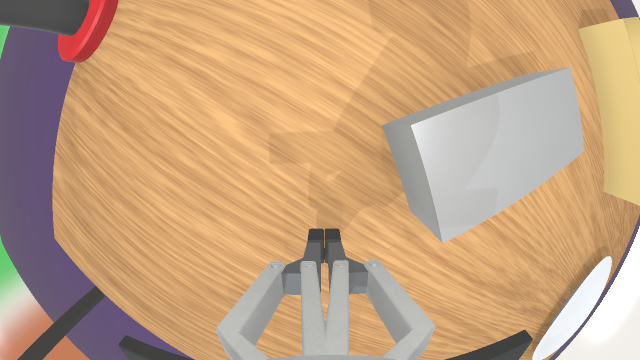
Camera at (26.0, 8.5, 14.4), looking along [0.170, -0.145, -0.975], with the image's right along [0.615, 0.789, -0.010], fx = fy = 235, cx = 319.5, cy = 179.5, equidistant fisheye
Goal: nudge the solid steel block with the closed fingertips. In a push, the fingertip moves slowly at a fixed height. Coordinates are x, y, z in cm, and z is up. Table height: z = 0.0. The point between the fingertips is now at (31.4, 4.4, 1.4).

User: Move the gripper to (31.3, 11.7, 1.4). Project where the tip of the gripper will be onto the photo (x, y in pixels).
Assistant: (419, 168)

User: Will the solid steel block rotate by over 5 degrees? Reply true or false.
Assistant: false
